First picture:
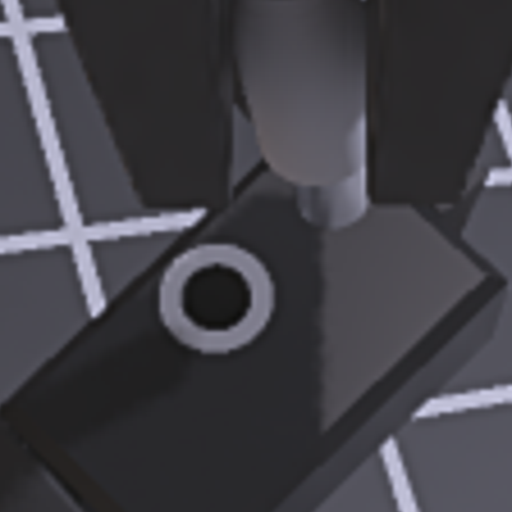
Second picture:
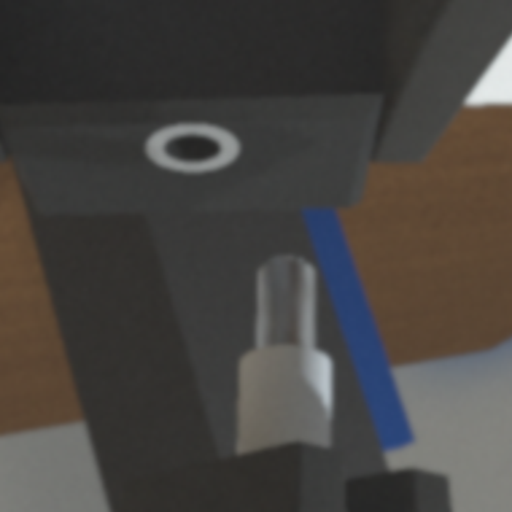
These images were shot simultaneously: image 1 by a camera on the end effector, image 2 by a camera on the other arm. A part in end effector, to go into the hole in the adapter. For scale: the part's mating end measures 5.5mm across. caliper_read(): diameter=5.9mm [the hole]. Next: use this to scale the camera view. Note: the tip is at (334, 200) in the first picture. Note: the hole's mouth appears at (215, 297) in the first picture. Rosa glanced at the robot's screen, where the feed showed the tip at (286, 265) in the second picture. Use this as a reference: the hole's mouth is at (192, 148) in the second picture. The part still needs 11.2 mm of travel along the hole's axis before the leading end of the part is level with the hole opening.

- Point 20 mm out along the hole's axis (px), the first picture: (202, 200)
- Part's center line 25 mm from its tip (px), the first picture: (297, 21)
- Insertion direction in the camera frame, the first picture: [0.04, 0.18, 0.98]
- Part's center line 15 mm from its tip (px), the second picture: (284, 402)
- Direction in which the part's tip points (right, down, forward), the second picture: [0.05, -0.92, 0.38]
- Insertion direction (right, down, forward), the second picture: [0.01, -0.96, 0.27]
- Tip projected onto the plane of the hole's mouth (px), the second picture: (284, 166)
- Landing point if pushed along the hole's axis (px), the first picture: (332, 254)
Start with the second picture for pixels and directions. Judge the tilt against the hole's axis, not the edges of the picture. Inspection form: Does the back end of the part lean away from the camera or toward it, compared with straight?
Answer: The back end leans 7° toward the camera.
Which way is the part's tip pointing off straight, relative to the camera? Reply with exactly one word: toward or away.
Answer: away
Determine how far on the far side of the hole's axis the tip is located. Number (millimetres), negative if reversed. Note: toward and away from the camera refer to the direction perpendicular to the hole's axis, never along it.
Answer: 4.0
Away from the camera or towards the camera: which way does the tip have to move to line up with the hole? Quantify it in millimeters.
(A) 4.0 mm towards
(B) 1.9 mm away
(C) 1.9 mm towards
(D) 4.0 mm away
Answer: A
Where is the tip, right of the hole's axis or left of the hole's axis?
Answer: Right
